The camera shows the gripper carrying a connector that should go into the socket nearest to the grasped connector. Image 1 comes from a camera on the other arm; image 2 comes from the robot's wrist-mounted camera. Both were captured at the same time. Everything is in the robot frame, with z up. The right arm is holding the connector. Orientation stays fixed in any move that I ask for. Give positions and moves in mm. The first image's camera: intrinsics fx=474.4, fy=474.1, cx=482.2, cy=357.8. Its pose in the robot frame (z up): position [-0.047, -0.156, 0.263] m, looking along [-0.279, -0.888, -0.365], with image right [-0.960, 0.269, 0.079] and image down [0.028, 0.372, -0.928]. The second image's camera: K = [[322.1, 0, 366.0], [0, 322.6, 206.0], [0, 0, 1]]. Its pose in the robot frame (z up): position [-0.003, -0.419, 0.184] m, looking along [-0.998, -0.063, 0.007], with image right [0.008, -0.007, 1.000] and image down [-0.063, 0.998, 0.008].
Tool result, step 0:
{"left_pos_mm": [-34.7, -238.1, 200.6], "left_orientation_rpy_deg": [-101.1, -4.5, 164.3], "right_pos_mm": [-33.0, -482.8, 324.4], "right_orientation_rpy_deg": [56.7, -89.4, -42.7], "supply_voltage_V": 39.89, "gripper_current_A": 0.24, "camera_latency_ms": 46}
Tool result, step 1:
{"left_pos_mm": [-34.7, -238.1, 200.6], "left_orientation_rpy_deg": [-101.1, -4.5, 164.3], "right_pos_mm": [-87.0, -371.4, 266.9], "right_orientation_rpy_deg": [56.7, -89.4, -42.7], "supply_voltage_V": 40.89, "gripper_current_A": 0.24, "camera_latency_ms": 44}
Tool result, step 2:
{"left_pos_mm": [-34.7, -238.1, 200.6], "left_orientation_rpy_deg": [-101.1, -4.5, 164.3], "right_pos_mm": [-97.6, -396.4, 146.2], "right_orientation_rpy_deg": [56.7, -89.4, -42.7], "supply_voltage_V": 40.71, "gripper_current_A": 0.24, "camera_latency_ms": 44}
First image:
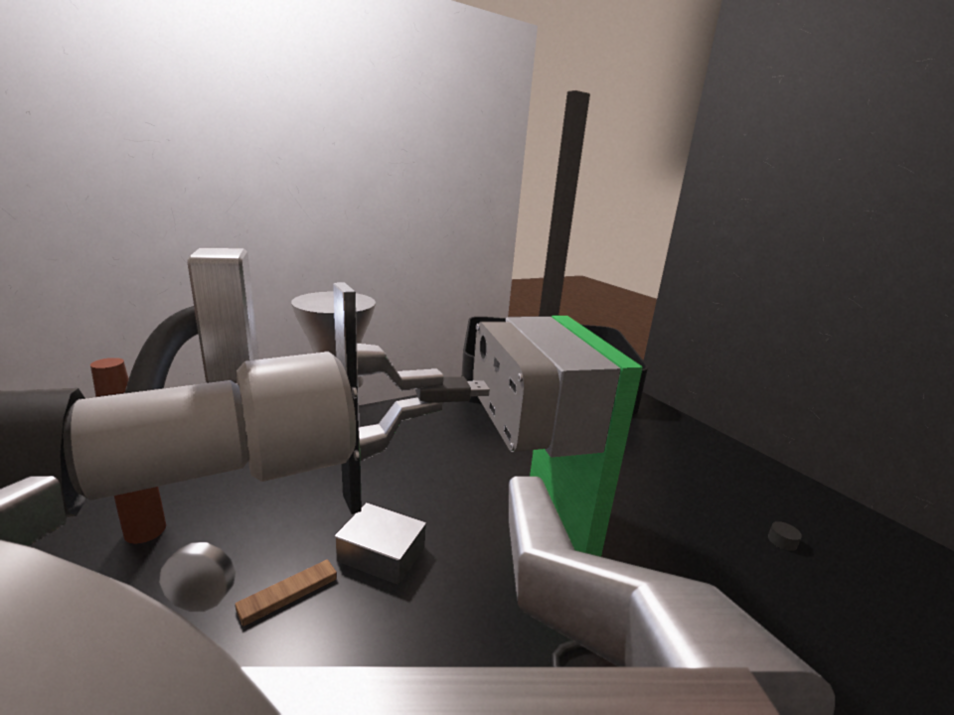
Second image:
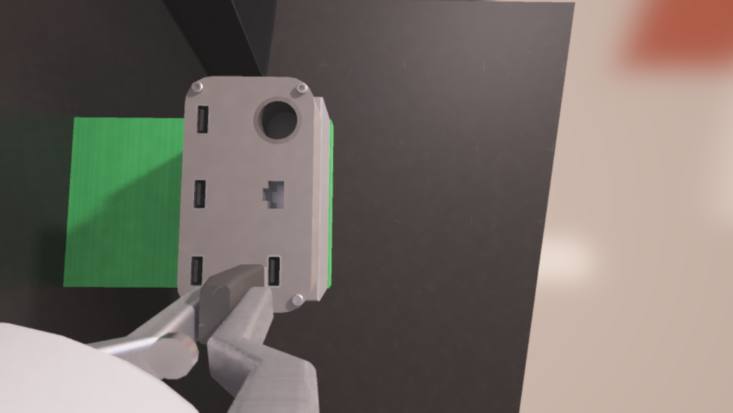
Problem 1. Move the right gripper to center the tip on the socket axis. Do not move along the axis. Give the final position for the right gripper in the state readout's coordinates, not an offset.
[-97.6, -398.4, 146.2]

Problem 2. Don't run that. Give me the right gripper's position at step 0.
[-33.0, -482.8, 324.4]

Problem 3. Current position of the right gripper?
[-97.6, -396.4, 146.2]
